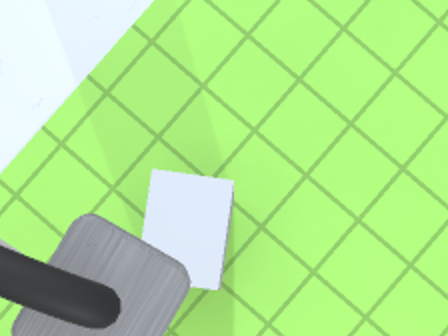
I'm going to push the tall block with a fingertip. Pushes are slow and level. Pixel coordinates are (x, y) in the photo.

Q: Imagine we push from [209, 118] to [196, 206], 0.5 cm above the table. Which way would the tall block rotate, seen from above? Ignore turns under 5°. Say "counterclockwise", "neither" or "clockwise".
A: neither
